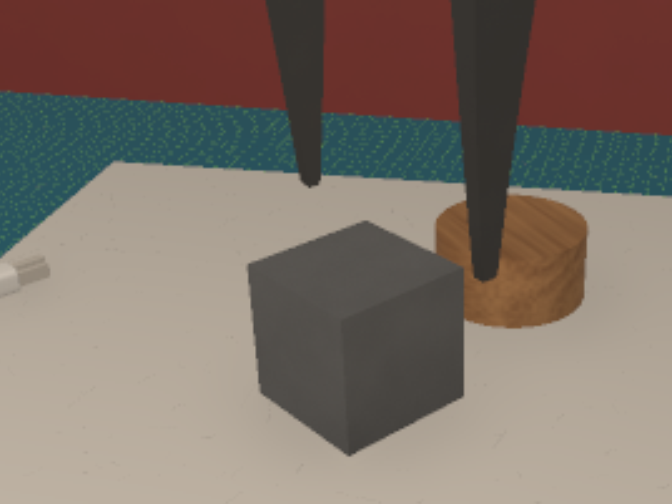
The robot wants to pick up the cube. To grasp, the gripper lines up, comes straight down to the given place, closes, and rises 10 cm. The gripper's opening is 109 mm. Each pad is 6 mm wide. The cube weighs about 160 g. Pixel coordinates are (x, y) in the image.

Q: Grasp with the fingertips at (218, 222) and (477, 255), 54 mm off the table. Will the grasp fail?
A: Yes
